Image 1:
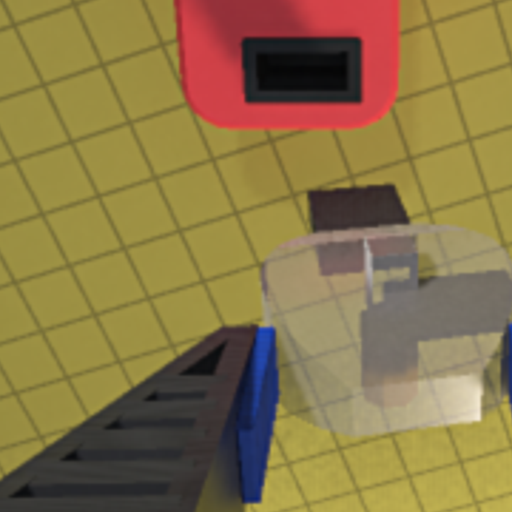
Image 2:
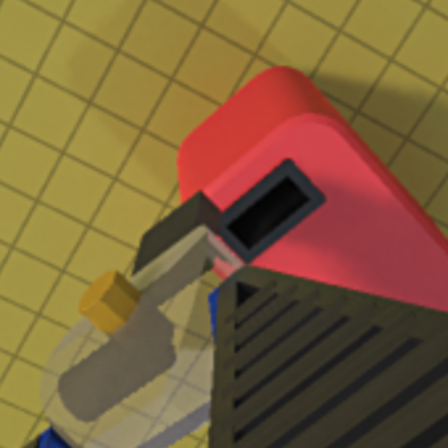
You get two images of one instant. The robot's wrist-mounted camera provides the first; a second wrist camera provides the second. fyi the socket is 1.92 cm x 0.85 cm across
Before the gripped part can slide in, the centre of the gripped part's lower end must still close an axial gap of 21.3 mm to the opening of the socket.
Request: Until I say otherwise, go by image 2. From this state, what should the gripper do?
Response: Tilt the gripped part's tail end 9° right and 4° closer to the camera, pivoting on its tip. Shift the gripped part 19 mm right and 12 mm farther from the camera. Then push it straight in.
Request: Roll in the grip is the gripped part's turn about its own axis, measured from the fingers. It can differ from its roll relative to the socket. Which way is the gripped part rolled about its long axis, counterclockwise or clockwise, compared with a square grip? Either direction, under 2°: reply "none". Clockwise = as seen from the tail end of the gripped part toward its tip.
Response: none
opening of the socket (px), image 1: [302, 71]
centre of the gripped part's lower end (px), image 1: [351, 200]
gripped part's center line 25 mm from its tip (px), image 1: [371, 262]
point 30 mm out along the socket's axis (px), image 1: [288, 120]
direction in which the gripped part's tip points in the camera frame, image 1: [-0.18, -0.36, 0.91]
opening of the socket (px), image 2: [267, 213]
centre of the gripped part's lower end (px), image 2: [181, 220]
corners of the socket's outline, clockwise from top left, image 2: [224, 226], [287, 174], [310, 199], [248, 250]
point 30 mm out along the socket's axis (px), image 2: [286, 270]
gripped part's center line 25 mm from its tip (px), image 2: [167, 287]
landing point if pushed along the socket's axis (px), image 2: [178, 184]
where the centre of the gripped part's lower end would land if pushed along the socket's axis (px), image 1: [354, 159]
